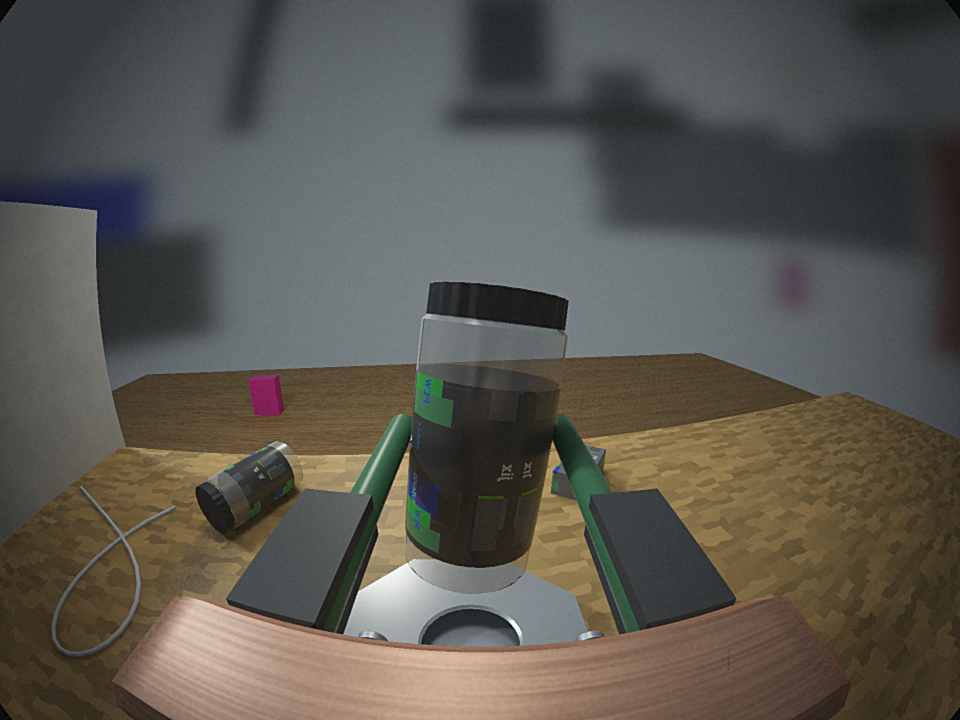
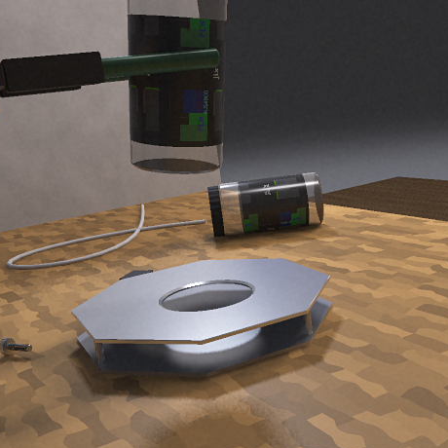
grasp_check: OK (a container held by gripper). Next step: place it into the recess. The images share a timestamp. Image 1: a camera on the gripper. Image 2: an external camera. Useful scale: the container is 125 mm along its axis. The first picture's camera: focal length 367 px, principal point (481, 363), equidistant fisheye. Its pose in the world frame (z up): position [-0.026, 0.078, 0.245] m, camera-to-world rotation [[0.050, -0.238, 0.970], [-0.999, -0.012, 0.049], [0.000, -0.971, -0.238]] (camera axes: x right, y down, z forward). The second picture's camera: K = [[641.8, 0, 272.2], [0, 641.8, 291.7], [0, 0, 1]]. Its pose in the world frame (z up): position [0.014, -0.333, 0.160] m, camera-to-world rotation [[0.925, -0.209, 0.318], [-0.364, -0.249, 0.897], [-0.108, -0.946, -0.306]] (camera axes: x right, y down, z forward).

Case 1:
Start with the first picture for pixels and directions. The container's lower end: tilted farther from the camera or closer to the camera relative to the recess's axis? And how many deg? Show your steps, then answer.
Lower end at (465, 556)
50 mm back along its center line: (477, 465)
If it were straight, that would be at (463, 471)
The difference has a component of 7.1 px farther from the camera
At about 1.16 px/mm, that's 7.1 / 1.16 = 6.1 mm
Its top leans asin(6.1 / 50) = 7° that way, so its lower end points closer to the camera
Answer: Closer, 7 deg
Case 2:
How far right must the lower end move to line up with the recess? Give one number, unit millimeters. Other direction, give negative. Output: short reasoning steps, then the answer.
Lower end at (465, 556), recess at (470, 642)
Gap along the axis ≈ 91.9 mm
Pushed straight in, it lands at (469, 651)
Its miss has a component of 1.6 px left
Scale that way ≈ 1.55 px/mm
Offset = 1.6 / 1.55 = 1.0 mm
Answer: 1.0
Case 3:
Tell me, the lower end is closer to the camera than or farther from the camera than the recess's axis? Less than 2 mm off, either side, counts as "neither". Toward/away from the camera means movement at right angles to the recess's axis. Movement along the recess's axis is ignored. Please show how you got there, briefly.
The first picture: lower end at (465, 556), recess at (470, 642)
The second picture: lower end at (176, 165), recess at (207, 294)
Let g be the gap along the axis, d the offset away from the first picture's camera, and s the offset to the right in the first picture
s ≈ -1.0 mm
In the first picture it looks 43.2 mm out along the axis: 0.54 g + 0.84 d = 43.2
In the second picture it looks 87.3 mm out along the axis: 0.95 g + 0.1 d - 0.28 s = 87.3
Solving: g = 92.4 mm, d = -8.0 mm
Answer: Closer
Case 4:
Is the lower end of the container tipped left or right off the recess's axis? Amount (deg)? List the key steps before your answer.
Lower end at (465, 556)
50 mm back along its center line: (477, 465)
If it were straight, that would be at (463, 471)
The difference has a component of 14.7 px right
At about 2.33 px/mm, that's 14.7 / 2.33 = 6.3 mm
Its top leans asin(6.3 / 50) = 7° that way, so its lower end points left
Answer: Left, 7 deg
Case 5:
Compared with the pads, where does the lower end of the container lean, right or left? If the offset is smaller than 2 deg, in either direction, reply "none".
Left
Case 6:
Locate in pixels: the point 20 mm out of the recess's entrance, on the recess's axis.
(469, 626)
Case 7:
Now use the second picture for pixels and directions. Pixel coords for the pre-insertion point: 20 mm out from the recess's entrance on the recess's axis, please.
(203, 267)
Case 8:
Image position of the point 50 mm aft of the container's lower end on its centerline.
(177, 86)
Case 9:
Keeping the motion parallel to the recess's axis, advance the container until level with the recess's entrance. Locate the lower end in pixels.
(196, 296)
